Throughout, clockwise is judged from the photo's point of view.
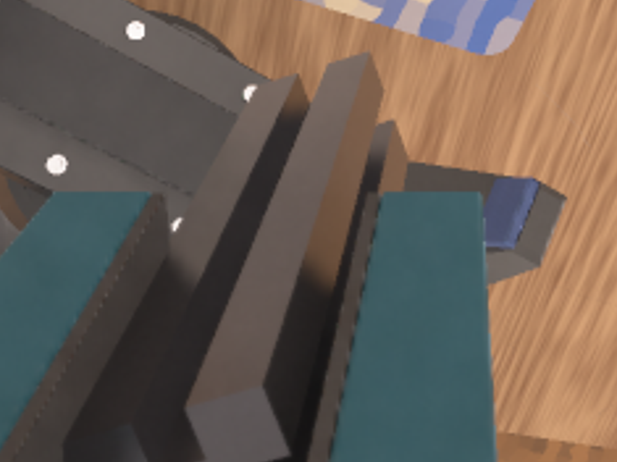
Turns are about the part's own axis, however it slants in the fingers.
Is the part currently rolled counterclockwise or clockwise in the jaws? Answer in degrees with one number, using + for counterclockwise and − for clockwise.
18
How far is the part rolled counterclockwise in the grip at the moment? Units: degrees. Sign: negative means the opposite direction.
18
